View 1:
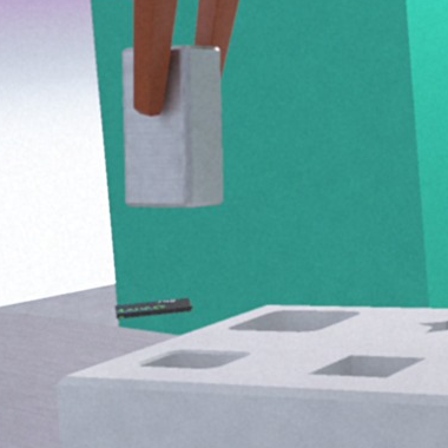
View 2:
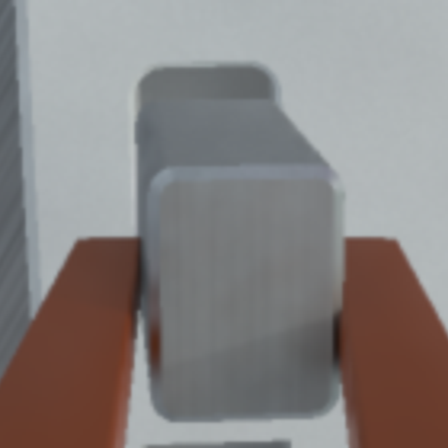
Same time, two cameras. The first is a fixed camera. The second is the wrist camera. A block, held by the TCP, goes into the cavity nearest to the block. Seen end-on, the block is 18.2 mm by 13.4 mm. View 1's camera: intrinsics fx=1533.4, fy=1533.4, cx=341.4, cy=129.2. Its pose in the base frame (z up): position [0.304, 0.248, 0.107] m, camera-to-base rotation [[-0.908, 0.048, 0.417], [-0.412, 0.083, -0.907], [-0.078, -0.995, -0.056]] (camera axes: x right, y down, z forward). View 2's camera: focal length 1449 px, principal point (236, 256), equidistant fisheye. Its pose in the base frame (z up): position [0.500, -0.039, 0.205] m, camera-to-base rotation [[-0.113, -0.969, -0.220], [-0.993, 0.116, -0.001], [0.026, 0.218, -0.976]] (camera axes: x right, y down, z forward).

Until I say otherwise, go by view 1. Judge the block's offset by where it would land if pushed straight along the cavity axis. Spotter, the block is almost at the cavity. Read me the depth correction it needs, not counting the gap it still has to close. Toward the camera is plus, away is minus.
+1.0 mm

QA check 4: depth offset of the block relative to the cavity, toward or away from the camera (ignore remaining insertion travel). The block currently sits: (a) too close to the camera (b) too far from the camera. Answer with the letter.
b

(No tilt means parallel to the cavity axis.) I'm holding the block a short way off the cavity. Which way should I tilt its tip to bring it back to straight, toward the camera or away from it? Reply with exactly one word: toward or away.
away

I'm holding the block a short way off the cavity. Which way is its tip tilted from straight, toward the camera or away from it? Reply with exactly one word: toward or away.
toward

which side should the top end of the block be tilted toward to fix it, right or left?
left

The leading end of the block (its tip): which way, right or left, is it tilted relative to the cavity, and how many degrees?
Left, 3°

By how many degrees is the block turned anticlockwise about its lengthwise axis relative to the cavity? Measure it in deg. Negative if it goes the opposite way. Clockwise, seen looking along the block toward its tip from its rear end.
-1
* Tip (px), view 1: (174, 204)
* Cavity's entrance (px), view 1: (193, 358)
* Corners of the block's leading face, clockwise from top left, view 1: (127, 206), (160, 202), (221, 203), (189, 207)
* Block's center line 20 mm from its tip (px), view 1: (172, 112)
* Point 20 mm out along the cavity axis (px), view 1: (185, 267)
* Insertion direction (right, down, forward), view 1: [0.08, 1.00, 0.06]
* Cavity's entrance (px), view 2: (207, 158)
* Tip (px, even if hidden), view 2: (209, 197)
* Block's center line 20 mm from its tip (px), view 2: (229, 250)
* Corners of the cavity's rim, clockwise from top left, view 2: (133, 69), (275, 65), (279, 245), (140, 250)
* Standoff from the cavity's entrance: 33.7 mm
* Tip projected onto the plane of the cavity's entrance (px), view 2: (207, 144)
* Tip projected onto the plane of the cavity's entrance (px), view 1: (187, 358)
